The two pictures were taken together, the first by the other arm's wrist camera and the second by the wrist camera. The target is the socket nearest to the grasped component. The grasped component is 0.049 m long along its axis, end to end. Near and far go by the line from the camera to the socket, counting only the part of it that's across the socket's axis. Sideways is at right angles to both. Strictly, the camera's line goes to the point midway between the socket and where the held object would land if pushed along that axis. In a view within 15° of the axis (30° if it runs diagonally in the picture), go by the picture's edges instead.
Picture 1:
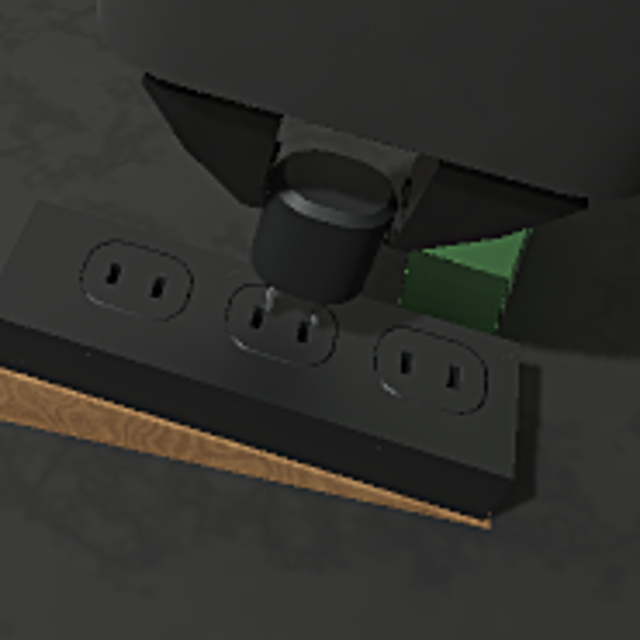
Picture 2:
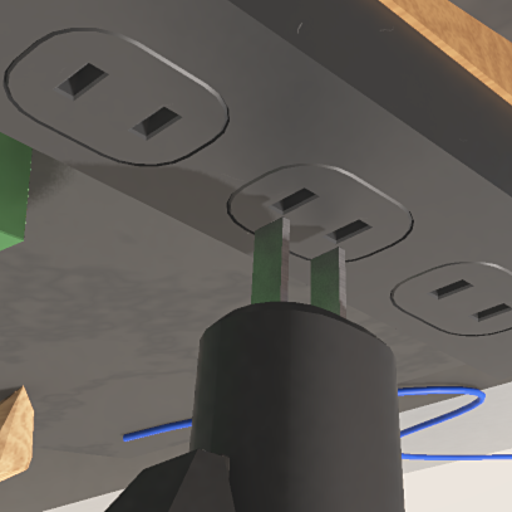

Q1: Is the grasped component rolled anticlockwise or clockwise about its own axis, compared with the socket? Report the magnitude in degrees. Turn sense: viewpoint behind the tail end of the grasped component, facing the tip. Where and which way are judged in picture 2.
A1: 0°

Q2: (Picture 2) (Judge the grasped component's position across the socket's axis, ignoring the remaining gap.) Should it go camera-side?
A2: Yes.
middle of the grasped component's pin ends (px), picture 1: [291, 309]
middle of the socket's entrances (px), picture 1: [281, 323]
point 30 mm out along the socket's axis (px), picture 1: [307, 250]
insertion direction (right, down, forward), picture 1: [-0.12, 0.70, 0.70]
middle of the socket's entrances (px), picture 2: [320, 217]
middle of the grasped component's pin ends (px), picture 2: [300, 238]
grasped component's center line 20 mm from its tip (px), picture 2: [298, 362]
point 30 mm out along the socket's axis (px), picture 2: [321, 408]
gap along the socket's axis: 3 mm
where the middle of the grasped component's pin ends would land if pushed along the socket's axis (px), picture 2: [300, 220]
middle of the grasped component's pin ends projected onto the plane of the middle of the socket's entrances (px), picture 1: [289, 316]

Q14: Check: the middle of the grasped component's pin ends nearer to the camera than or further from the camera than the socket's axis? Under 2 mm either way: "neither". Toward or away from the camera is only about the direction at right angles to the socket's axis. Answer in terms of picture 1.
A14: further

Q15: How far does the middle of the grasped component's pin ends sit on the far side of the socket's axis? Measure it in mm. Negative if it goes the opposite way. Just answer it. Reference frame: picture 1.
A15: +3

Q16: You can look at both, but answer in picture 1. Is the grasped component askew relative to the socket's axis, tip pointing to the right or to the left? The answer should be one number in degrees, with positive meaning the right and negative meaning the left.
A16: 0
